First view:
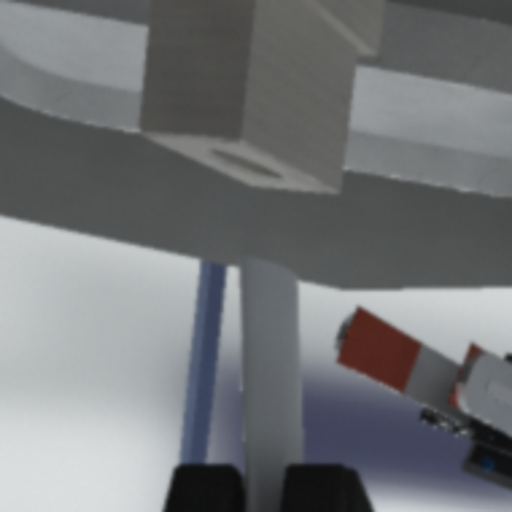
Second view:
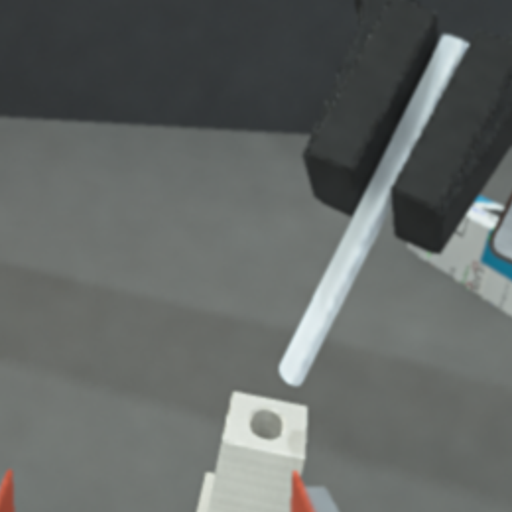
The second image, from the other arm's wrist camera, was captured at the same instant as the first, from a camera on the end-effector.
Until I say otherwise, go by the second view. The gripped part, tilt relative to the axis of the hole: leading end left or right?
left

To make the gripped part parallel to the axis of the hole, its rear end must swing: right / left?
left

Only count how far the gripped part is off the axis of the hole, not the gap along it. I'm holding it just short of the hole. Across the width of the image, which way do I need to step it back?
To the left.

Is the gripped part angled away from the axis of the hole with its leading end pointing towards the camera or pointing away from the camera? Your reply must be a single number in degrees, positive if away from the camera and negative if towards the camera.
-6

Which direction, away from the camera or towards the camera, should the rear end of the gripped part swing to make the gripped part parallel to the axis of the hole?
towards

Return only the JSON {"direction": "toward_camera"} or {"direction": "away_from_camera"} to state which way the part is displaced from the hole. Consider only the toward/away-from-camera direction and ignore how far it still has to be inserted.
{"direction": "toward_camera"}

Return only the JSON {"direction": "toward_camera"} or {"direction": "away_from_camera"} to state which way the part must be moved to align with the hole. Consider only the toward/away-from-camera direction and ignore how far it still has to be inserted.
{"direction": "away_from_camera"}

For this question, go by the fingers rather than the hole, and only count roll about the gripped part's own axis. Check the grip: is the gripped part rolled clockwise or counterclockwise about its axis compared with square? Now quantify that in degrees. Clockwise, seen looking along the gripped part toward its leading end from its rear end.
19 degrees counterclockwise

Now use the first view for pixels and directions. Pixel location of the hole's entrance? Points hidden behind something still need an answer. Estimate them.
(246, 167)

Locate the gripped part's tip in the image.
(269, 269)

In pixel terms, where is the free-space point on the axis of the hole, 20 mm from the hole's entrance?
(229, 316)

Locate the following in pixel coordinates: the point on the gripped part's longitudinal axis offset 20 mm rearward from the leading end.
(273, 410)

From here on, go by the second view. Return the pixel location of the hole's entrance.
(267, 422)

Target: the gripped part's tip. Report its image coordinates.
(290, 373)

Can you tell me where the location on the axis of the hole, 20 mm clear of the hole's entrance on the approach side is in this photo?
(289, 323)

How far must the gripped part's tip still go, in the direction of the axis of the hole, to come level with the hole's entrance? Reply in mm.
12.4 mm

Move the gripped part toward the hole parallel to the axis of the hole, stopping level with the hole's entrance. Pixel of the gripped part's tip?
(276, 435)

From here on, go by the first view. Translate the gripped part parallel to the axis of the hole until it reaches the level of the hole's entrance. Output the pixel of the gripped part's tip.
(280, 178)

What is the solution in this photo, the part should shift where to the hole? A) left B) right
A

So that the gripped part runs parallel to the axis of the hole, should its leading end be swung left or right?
right

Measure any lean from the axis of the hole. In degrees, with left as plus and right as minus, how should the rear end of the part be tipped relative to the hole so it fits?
+8°
